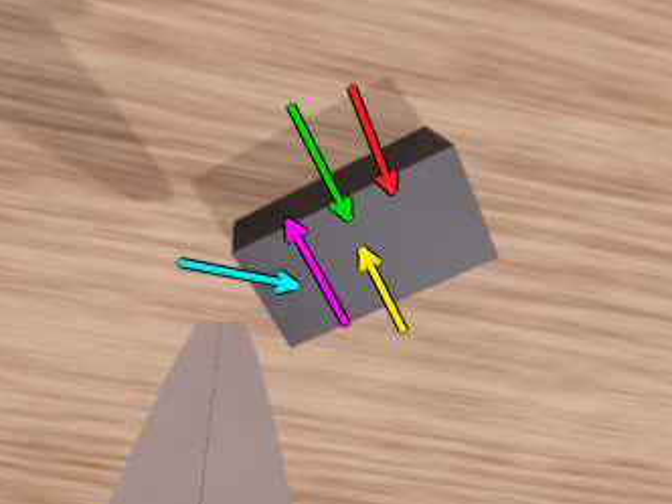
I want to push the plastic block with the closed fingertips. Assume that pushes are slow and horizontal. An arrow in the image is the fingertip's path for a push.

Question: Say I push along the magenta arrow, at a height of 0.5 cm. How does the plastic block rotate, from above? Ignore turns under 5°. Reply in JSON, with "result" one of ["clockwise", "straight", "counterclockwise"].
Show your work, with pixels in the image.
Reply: The push goes from (345, 323) to (288, 221).
In the image, it goes mostly up.
The center of mass is at (357, 238). Projected to the push's height, it's at (352, 228).
The push's line passes left of the center of mass.
Pushing up, left of the center of mass, turns it clockwise.
Answer: {"result": "clockwise"}
